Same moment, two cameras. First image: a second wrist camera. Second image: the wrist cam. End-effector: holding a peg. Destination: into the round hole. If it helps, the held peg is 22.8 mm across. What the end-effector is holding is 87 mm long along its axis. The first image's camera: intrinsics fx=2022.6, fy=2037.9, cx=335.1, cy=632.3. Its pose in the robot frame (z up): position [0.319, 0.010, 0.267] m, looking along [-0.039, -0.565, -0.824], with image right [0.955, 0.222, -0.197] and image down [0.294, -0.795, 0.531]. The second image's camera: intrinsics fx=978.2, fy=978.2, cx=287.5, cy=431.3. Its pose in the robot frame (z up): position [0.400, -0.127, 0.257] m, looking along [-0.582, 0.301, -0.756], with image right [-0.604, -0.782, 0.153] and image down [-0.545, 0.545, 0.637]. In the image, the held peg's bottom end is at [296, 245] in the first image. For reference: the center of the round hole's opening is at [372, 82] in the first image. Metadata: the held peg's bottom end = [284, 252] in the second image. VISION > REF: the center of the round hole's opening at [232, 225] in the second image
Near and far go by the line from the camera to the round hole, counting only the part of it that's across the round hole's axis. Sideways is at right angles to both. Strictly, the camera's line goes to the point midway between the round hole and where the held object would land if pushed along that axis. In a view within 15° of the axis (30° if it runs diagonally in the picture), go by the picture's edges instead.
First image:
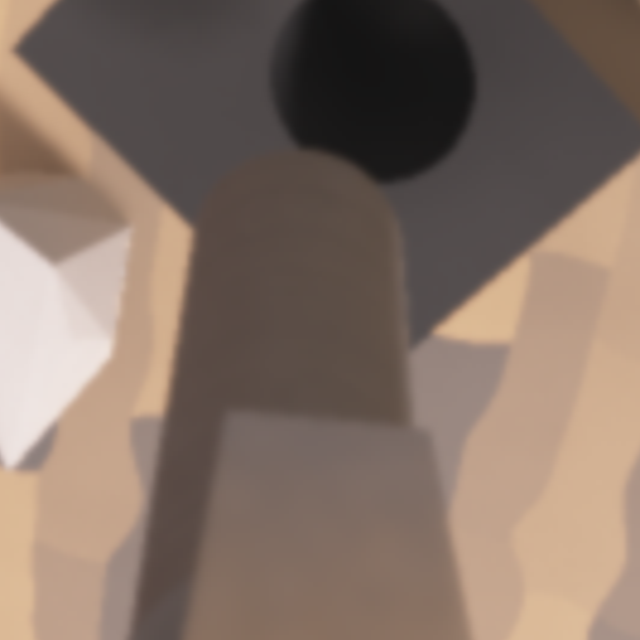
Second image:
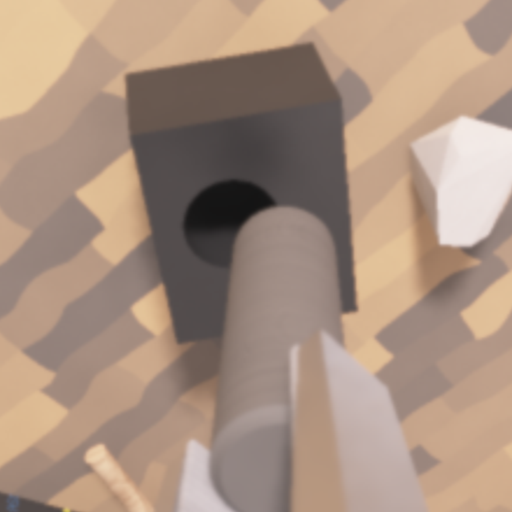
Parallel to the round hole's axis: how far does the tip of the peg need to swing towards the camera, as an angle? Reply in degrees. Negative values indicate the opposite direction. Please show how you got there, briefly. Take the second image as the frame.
If it were straight, the peg would be seen about 31° from end-on
It's seen about 23° from end-on
Its rear end leans 31 - 23 = 8° towards the camera, so its tip points away from the camera
Final answer: 8
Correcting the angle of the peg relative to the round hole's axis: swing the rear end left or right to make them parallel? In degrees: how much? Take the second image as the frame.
Right, 7°
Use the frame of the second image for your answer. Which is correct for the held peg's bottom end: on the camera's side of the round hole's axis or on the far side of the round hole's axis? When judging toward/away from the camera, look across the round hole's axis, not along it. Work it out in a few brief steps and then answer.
The second image: tip at [284, 252], round hole at [232, 225]
The first image: tip at [296, 245], round hole at [372, 82]
Let g be the gap along the axis, d the offset away from the second image's camera, and s the offset to the right in the second image
s ≈ 10.2 mm
In the second image it looks 8.4 mm out along the axis: 0.48 g + 0.88 d - 0.04 s = 8.4
In the first image it looks 1.8 mm across the axis (right is positive): -0.99 d - 0.16 s = 1.8
Solving: g = 24.7 mm, d = -3.5 mm
Final answer: Camera's side
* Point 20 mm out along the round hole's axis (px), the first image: [338, 140]
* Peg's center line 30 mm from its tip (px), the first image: [291, 366]
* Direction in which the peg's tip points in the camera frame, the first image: [0.00, -0.54, 0.84]
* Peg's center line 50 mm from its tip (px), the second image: [283, 359]
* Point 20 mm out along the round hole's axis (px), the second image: [241, 266]
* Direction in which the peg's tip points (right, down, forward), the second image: [0.00, -0.54, 0.84]
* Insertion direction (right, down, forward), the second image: [-0.15, -0.64, 0.76]
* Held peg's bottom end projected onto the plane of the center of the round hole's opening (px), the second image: [269, 201]
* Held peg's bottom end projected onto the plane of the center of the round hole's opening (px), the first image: [341, 166]
